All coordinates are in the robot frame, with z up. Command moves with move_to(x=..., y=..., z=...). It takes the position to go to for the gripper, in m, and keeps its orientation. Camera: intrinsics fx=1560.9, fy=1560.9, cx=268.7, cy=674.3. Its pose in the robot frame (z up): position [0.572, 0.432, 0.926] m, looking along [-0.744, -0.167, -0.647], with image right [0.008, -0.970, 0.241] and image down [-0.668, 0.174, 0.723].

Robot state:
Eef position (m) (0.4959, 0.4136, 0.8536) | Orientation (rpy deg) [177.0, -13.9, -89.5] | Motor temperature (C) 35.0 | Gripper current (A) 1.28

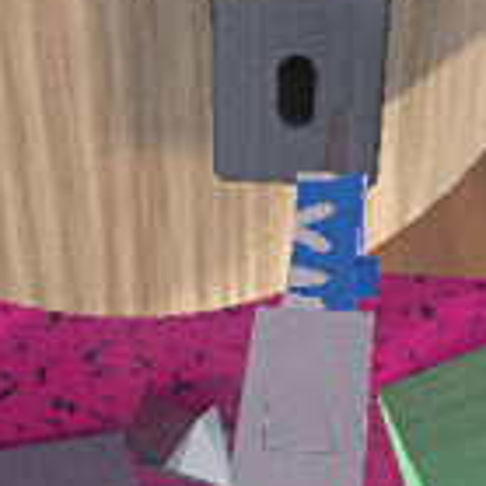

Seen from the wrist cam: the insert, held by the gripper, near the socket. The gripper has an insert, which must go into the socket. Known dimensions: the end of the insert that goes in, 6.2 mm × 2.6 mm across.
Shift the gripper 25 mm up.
move_to(x=0.4959, y=0.4136, z=0.8786)
